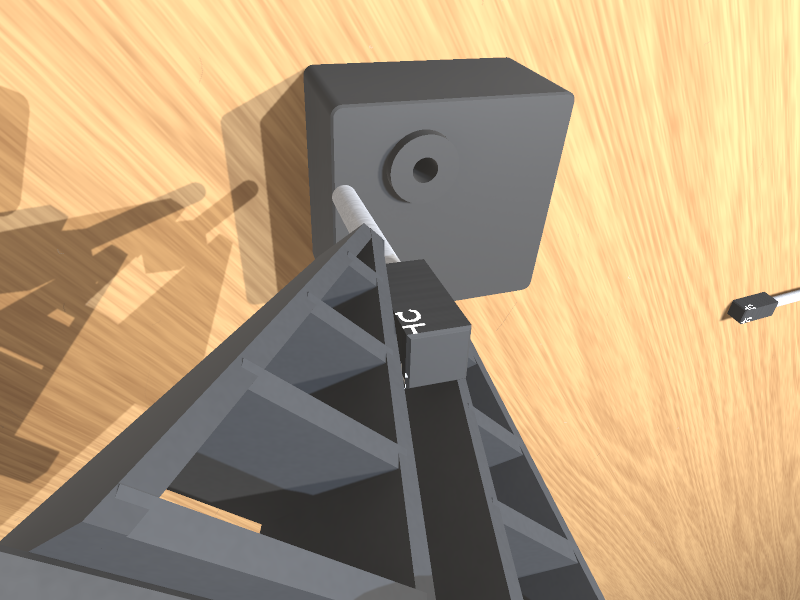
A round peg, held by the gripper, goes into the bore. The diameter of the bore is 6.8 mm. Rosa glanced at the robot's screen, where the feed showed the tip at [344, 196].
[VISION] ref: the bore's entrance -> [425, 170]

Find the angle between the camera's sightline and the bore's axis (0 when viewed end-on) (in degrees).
32 degrees
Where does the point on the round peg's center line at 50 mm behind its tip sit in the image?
[410, 311]
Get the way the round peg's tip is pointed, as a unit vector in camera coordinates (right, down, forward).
[-0.28, -0.51, 0.82]
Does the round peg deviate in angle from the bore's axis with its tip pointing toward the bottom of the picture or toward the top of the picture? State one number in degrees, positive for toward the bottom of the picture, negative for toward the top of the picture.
6
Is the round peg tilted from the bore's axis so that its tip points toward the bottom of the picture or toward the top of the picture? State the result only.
Down
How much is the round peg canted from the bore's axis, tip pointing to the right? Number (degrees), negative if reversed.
2
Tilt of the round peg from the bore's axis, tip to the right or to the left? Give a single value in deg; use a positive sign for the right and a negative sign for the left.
2
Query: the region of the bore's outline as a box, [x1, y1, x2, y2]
[412, 157, 438, 182]
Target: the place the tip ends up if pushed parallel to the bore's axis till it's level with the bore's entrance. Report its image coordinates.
[335, 179]
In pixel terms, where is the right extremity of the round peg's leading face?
[356, 195]
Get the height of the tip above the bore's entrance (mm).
9.2 mm
